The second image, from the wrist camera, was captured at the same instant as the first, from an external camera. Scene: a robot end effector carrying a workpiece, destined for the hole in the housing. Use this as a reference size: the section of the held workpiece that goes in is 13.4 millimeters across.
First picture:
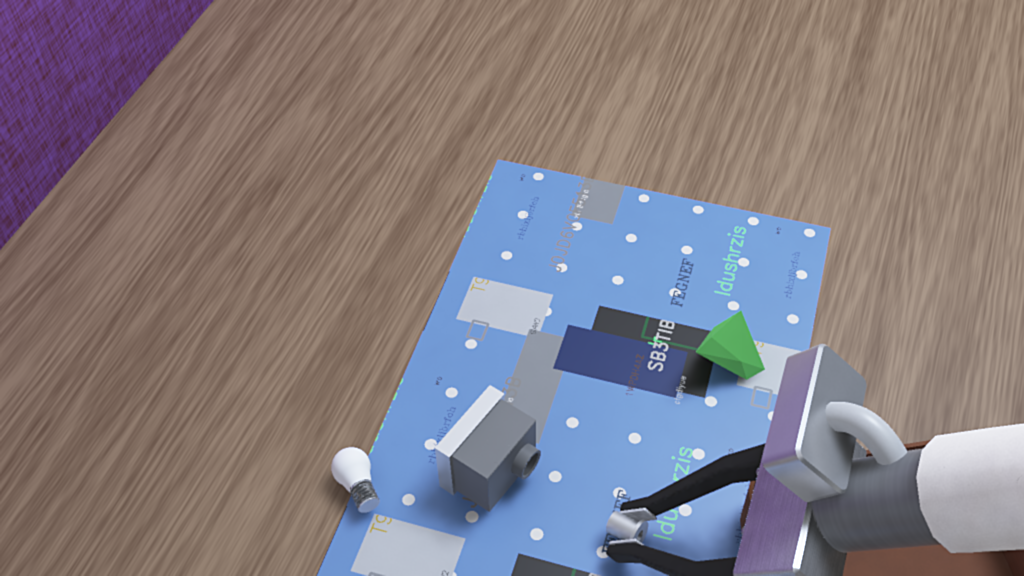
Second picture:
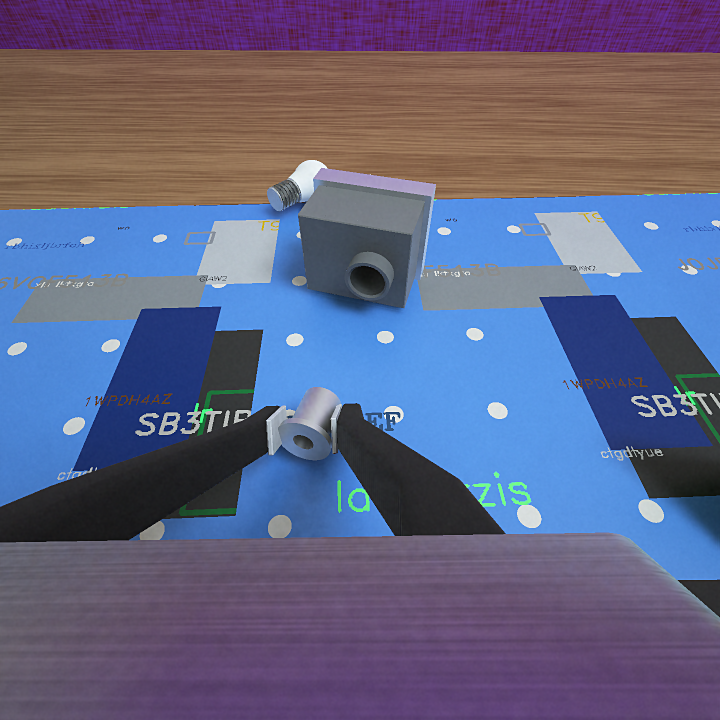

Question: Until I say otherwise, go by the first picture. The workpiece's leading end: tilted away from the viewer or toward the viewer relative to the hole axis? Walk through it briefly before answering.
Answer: If it were straight, the workpiece would be seen about 78° from end-on
It's seen about 70° from end-on
Its rear end leans 78 - 70 = 8° toward the viewer, so its leading end points away from the viewer
Final answer: Away
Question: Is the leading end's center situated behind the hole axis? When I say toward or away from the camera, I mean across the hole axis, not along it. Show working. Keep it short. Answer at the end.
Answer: The first picture: leading end at (612, 521), hole at (531, 464)
The second picture: leading end at (322, 400), hole at (366, 282)
Let g be the gap along the axis, d the offset away from the first picture's camera, and s the offset downward in the first picture
s ≈ 3.1 mm
In the first picture it looks 55.8 mm out along the axis: 0.96 g + 0.29 d = 55.8
In the second picture it looks 2.7 mm across the axis (right is positive): 0.68 d - 0.73 s = 2.7
Solving: g = 55.9 mm, d = 7.3 mm
Final answer: Yes
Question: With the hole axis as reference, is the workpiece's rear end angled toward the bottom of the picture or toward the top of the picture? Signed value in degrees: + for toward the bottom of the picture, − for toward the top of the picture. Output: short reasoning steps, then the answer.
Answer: Leading end at (612, 521)
10 mm back along its center line: (627, 529)
If it were straight, that would be at (627, 530)
The difference has a component of 1.4 px toward the top of the picture
At about 1.78 px/mm, that's 1.4 / 1.78 = 0.8 mm
Its rear end leans asin(0.8 / 10) = 5° that way, so its leading end points toward the bottom of the picture
Final answer: -5
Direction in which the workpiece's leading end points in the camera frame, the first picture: [-0.81, -0.34, 0.49]
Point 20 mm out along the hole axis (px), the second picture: (352, 314)
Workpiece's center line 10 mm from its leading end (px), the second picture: (312, 422)
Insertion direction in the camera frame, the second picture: [0.29, -0.74, 0.61]
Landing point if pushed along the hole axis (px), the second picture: (367, 296)
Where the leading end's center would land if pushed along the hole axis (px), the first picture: (531, 471)
